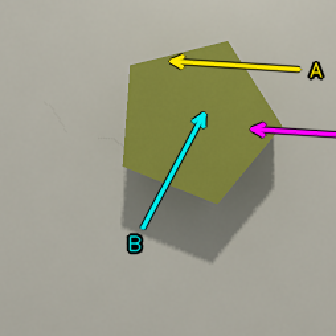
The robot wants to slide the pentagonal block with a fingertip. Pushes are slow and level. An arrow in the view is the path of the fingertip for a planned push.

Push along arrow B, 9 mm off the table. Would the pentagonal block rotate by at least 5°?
No.

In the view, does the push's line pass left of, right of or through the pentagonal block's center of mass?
Through it

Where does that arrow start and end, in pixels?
From (142, 227) to (203, 114)
